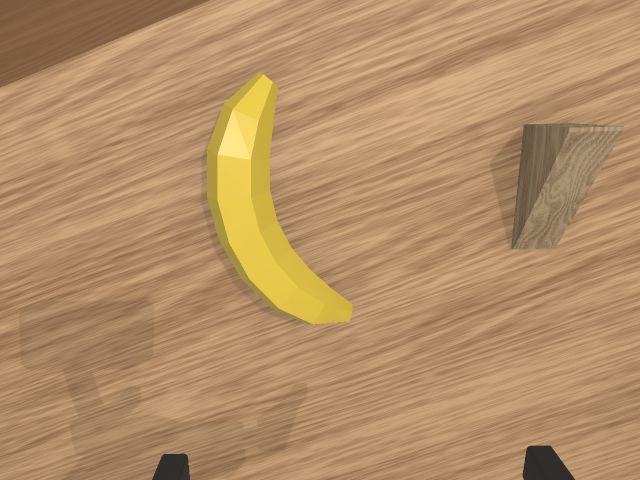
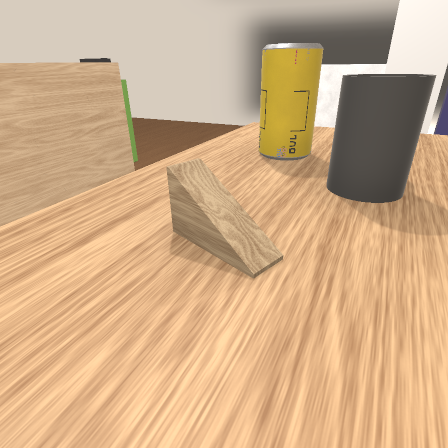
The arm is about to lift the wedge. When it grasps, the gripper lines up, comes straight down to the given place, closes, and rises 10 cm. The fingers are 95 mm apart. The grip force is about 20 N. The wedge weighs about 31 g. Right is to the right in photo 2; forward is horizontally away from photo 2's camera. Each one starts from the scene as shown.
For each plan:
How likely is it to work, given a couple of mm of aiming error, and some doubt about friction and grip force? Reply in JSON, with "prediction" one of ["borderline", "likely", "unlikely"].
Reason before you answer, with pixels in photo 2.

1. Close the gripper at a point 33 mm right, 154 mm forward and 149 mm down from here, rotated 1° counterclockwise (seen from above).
Open fingertips: (127, 229) and (233, 189)
Their height above the table: 12 mm
Way in: clear.
The fingers overlap it by 35 mm from their tips.
Width at the pads: 26 mm
Once gripped, the pads press on it head-on.
Weight: about 31 g
Center of mass: (211, 216), 27 mm horizontally from the middle of where it's gripped
The pads can hold that.
Answer: {"prediction": "likely"}

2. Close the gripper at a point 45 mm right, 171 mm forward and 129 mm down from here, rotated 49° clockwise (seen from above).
Open fingertips: (142, 171) and (268, 174)
Their height above the table: 33 mm
Way in: clear.
Between the pads: nothing. They close 8 mm to the side of it.
Answer: {"prediction": "unlikely"}
